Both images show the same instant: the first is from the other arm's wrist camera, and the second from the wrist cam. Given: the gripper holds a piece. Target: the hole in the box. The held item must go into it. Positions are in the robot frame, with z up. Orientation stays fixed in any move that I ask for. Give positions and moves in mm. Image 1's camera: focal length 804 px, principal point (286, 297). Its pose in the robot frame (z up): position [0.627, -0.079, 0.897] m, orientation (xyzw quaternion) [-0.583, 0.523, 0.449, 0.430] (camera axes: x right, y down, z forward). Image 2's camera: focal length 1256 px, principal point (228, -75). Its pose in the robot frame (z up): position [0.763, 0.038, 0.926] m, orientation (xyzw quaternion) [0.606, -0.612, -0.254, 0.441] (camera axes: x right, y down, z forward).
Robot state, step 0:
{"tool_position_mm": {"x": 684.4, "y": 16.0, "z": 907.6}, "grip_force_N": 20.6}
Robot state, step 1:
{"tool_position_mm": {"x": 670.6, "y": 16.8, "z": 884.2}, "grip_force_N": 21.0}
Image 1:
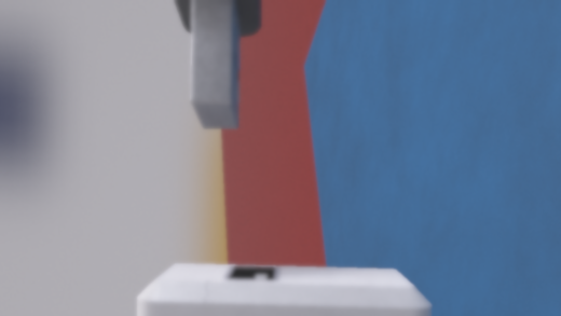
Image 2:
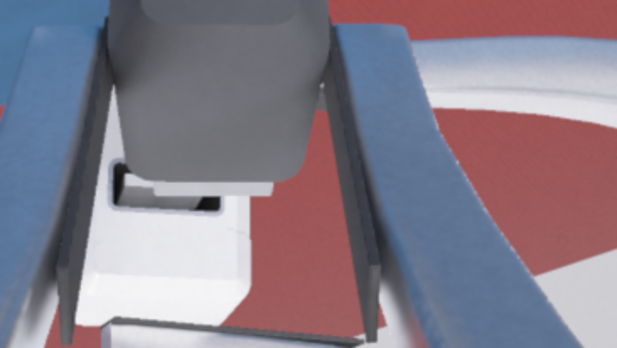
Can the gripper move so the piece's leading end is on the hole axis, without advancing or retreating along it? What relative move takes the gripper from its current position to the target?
{"x": 0.3, "y": 0.9, "z": -4.8}
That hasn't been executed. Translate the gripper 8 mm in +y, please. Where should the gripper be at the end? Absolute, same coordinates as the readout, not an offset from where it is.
{"x": 670.6, "y": 24.8, "z": 884.2}
